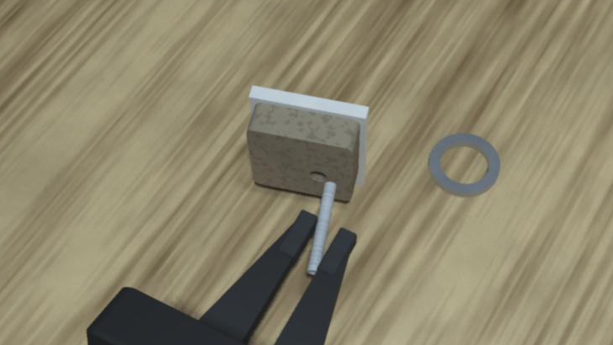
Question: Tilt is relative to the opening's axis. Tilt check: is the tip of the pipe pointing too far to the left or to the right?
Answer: left

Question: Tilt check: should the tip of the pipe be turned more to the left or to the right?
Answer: right

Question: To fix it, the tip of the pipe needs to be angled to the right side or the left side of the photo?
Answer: It needs to be angled to the right side.

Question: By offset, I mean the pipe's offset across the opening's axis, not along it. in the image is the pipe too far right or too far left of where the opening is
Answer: too far right

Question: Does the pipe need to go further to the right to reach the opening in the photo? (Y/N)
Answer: N

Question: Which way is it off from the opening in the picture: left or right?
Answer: Right
